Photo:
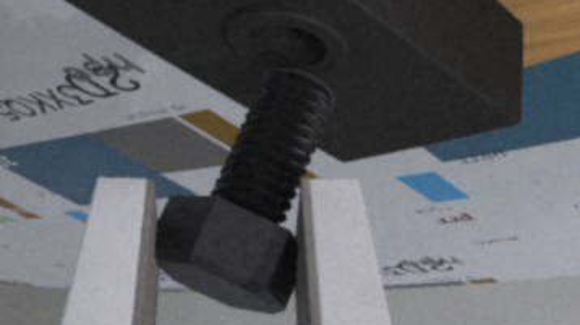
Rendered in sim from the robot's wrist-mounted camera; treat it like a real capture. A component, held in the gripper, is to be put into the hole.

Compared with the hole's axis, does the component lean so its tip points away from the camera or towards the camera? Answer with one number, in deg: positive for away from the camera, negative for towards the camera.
0
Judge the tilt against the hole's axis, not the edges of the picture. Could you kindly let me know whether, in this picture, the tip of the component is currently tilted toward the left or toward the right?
The tip is tilted toward the right.
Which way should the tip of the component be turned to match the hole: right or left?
Left
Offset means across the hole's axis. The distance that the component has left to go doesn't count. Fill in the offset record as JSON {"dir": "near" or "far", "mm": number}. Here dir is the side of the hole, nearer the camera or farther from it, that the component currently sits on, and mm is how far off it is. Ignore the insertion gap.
{"dir": "far", "mm": 5}
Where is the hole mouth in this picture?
[286, 46]
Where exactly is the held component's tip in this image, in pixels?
[300, 85]
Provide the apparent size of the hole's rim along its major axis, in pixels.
82 px
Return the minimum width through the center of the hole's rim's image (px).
40 px
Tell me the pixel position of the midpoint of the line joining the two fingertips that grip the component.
[227, 220]
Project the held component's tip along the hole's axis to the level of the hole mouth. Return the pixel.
[304, 65]
